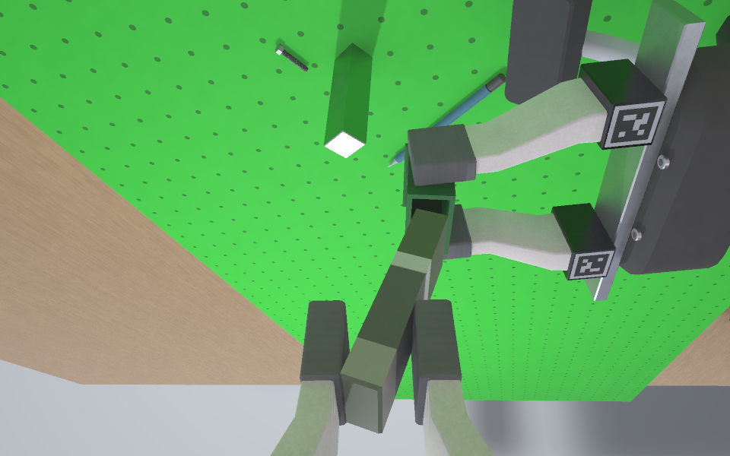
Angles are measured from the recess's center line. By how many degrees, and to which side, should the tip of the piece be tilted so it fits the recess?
16° to the left
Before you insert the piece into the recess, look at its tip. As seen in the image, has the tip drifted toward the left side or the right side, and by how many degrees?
The right side, 16 degrees
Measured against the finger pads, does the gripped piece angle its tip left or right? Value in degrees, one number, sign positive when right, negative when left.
+20
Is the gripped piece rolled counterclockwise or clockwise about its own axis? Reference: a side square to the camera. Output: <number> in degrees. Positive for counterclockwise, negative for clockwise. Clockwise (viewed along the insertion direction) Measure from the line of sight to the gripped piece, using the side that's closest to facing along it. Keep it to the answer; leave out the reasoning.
+12
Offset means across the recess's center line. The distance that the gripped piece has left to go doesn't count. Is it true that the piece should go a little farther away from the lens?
Yes
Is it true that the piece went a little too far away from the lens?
No
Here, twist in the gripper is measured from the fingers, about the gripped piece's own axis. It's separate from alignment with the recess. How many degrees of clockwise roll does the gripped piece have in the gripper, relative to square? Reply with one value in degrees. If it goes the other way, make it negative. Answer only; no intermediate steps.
0
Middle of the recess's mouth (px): (428, 225)
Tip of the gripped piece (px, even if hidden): (430, 236)
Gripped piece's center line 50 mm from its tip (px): (376, 369)
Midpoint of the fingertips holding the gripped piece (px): (380, 327)
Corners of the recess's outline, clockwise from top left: (412, 198), (449, 200), (443, 250), (409, 249)
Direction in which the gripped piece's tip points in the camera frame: [0.35, -0.64, 0.69]
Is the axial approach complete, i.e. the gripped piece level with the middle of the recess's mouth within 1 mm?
No
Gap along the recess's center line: 20.3 mm
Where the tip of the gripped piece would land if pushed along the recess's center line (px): (429, 196)
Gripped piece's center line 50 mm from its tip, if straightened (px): (432, 380)
